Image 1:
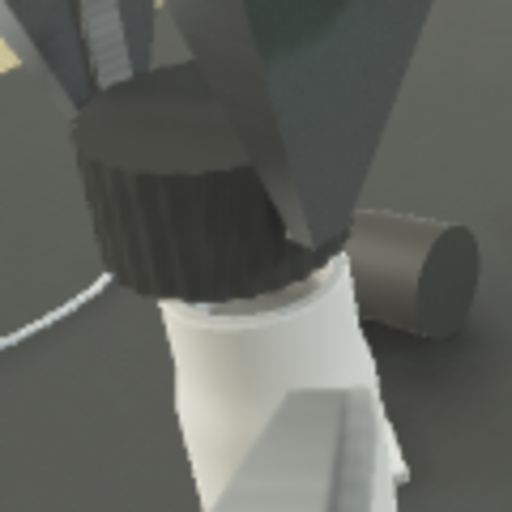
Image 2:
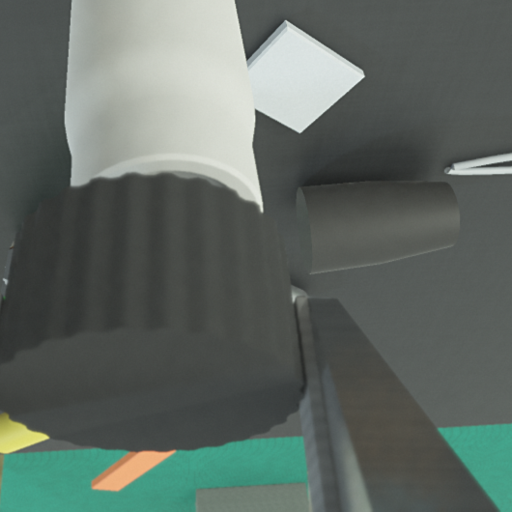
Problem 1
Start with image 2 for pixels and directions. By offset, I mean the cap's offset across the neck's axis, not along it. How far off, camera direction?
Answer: 4.9 mm too close to the camera.

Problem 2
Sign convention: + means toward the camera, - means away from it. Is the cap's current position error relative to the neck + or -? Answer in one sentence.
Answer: The error is +.

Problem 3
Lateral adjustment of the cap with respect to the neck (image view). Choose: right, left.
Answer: Right

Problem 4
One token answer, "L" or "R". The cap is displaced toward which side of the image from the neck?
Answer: L

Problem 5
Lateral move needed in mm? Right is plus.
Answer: 2.5 mm

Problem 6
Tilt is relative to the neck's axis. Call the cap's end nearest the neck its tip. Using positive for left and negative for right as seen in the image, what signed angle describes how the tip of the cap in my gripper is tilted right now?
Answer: -3°
